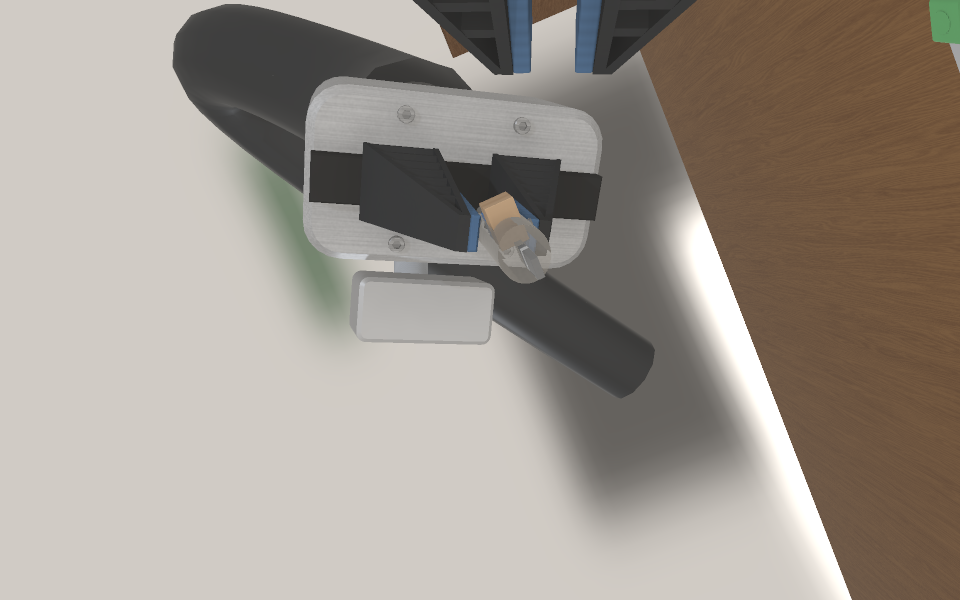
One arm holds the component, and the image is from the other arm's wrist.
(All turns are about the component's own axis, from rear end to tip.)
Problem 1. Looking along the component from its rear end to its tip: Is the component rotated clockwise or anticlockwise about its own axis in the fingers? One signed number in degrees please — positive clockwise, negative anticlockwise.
29
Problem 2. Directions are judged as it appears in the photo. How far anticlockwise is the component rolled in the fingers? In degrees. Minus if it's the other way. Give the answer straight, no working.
29
